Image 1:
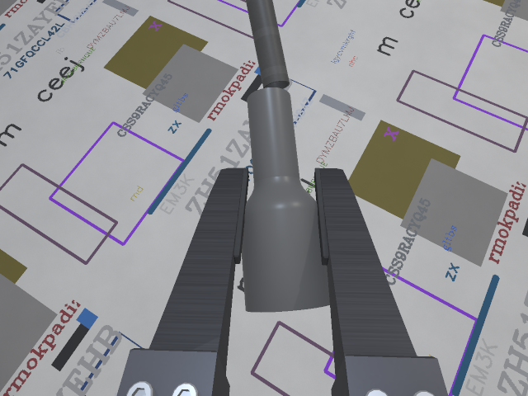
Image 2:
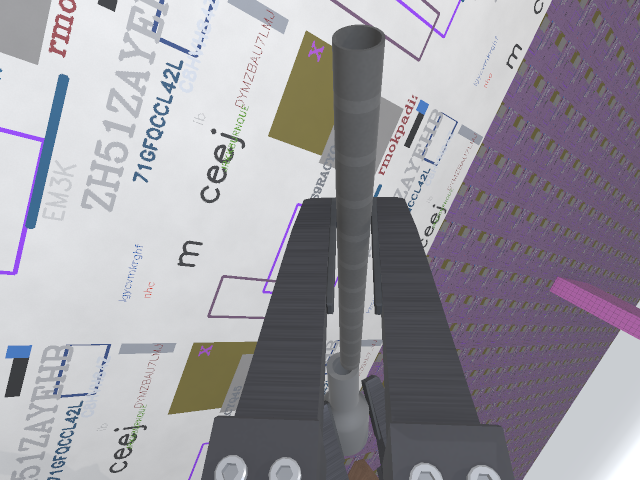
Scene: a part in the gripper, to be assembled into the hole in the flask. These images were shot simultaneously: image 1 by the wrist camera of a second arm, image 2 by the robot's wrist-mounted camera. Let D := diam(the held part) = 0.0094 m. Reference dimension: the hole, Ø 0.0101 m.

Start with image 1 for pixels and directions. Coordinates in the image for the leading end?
[276, 86]
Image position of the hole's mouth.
[268, 99]
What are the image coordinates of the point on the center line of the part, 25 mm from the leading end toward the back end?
[262, 18]
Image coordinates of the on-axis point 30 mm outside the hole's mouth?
[261, 26]
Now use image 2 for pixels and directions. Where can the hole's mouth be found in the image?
[342, 365]
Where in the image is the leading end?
[350, 360]
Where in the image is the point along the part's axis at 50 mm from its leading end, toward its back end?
[351, 311]
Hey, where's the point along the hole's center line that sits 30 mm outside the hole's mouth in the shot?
[341, 327]
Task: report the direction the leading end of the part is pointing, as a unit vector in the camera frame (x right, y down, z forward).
[0.05, 0.60, 0.80]
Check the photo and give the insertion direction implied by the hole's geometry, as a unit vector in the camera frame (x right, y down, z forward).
[0.06, 0.75, 0.65]
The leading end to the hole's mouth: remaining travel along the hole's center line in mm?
3.7 mm
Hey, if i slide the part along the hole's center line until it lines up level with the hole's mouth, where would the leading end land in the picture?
[350, 364]
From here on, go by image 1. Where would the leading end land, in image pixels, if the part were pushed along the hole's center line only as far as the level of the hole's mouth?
[277, 95]
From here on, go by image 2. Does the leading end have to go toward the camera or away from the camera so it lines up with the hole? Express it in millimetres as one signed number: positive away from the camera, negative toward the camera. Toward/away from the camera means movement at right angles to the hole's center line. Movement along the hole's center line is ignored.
-0.4
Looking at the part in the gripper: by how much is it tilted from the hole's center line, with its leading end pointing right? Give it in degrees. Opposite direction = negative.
-0.7
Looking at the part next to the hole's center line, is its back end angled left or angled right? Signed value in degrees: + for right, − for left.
0.7
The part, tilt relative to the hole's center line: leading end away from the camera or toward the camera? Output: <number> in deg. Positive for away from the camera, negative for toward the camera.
12.0
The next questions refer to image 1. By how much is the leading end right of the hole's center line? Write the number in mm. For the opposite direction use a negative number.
3.2
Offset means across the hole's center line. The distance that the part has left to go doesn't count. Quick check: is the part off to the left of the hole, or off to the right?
It's off to the right.
